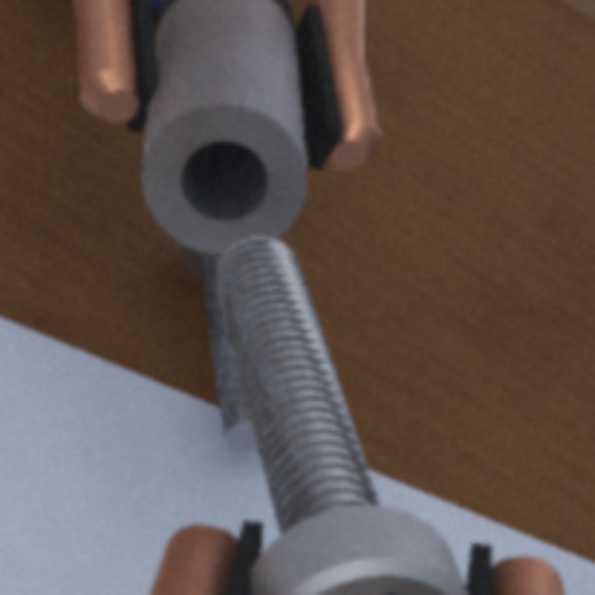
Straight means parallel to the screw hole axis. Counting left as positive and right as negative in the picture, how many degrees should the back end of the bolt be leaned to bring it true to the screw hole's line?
8°
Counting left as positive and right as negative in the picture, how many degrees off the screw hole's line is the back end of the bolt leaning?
-8°
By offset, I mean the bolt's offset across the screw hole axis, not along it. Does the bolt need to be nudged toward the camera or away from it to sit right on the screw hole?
Toward it
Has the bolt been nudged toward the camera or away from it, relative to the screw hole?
Away from it
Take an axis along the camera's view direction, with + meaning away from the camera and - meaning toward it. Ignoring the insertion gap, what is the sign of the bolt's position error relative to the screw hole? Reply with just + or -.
+
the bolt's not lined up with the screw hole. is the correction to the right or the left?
to the left
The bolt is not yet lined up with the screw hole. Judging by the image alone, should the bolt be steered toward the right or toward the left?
Toward the left
